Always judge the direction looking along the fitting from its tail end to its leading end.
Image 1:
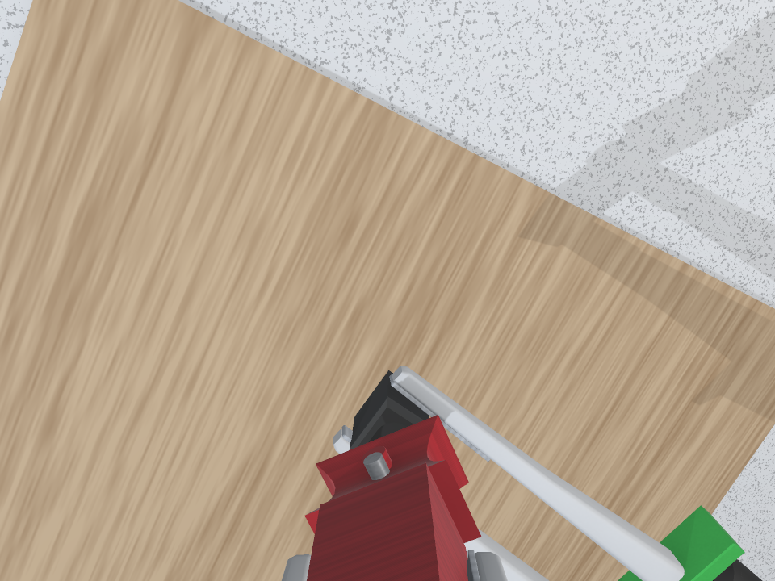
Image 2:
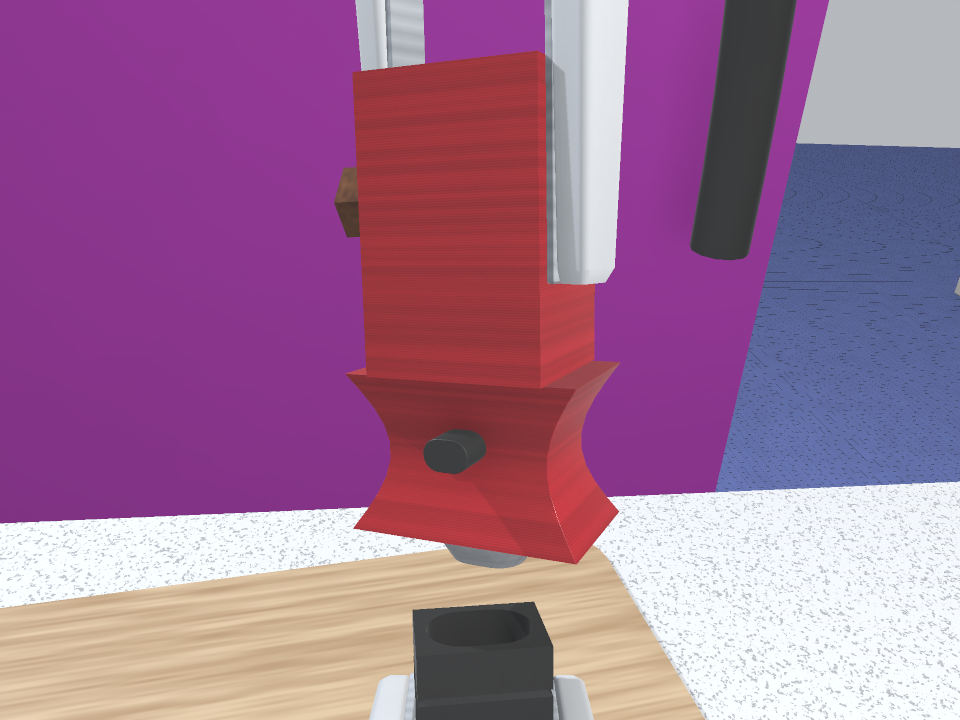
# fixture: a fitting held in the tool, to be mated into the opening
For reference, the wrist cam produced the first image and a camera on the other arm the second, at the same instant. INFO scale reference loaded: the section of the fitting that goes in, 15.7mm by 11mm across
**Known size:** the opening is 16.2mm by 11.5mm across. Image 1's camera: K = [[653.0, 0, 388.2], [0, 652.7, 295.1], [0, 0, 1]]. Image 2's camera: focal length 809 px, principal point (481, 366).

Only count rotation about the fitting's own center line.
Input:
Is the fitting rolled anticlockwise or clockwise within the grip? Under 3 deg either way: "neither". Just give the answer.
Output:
Anticlockwise
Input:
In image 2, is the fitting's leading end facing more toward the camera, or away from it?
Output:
Away
